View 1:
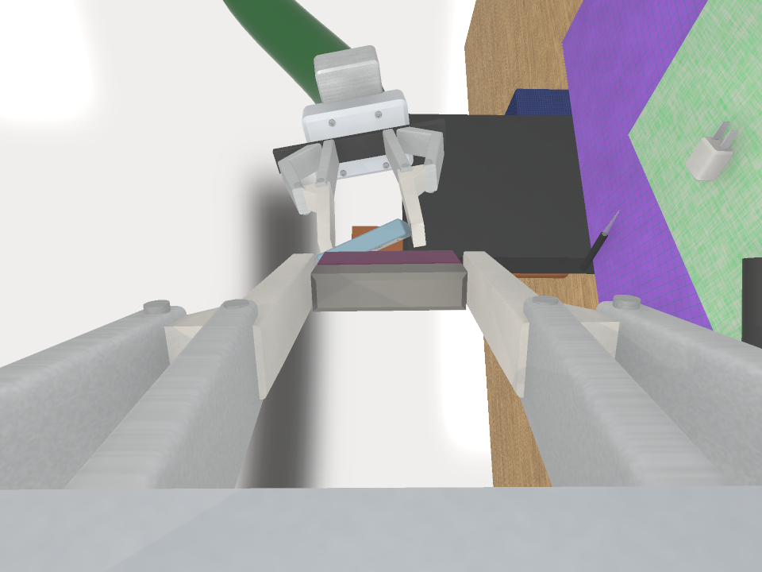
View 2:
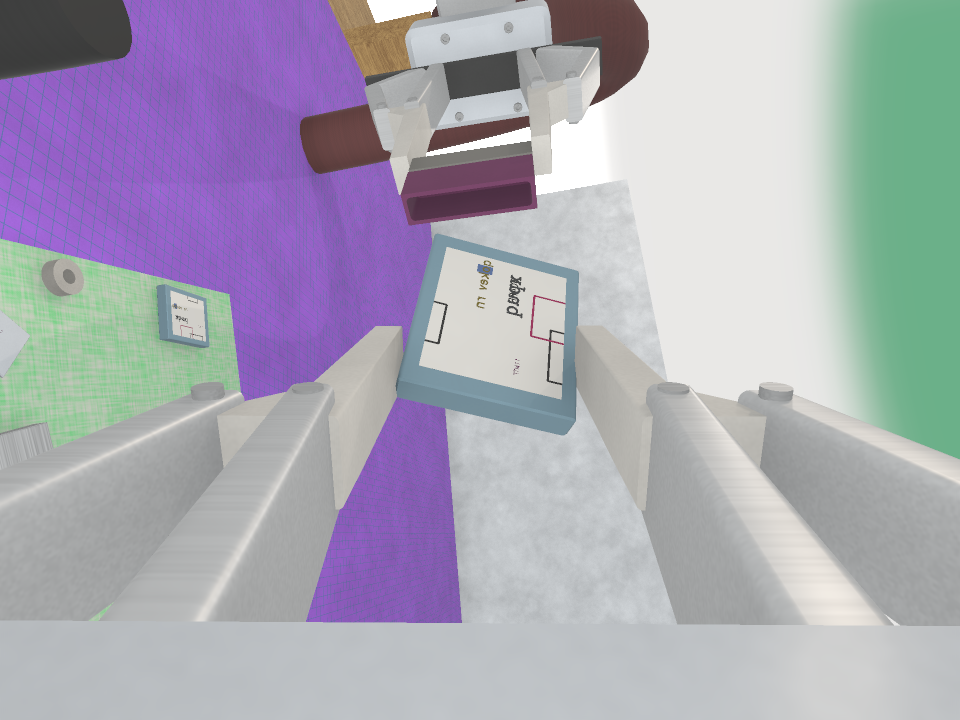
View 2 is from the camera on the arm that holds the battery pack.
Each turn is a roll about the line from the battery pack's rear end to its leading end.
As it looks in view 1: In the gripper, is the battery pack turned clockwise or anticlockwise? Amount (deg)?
Anticlockwise, 14 degrees

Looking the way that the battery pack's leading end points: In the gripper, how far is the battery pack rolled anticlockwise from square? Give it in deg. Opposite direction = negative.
-14

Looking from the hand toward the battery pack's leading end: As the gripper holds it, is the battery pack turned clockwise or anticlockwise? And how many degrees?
Clockwise, 14 degrees

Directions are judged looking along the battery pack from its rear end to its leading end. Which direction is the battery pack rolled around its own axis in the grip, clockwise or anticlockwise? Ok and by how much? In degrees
Clockwise, 14 degrees

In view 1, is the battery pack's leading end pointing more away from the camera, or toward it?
Toward
